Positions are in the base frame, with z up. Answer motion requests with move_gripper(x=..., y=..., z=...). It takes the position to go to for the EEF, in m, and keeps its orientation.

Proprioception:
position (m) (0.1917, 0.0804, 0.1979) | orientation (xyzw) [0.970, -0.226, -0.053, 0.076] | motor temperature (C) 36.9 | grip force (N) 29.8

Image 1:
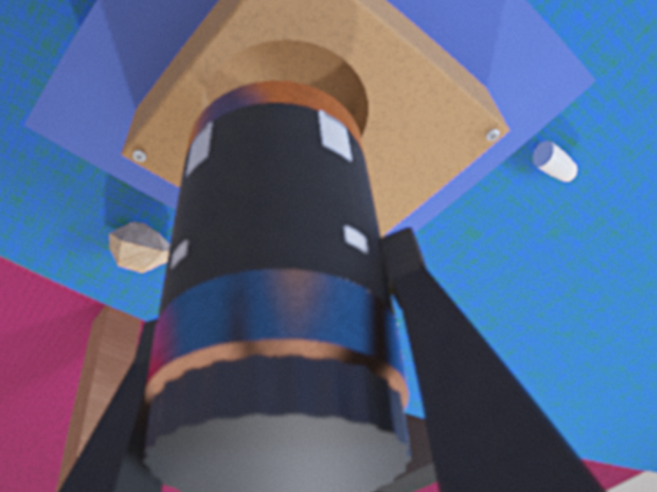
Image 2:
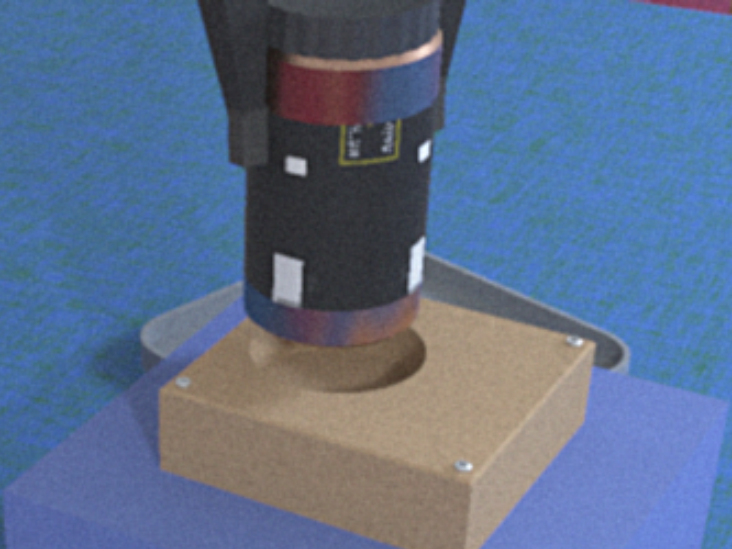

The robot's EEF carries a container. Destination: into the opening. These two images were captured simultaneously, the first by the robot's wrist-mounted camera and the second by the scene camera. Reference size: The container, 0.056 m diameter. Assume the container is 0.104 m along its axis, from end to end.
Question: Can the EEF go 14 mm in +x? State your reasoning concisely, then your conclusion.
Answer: Now at (0.1917, 0.0804, 0.1979)
Move by (0.0140, 0.0000, 0.0000)
x: 0.1917 + 0.0140 = 0.2057
y: 0.0804 + 0.0000 = 0.0804
z: 0.1979 + 0.0000 = 0.1979
Answer: move_gripper(x=0.2057, y=0.0804, z=0.1979)
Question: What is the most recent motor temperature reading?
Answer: 36.9 C
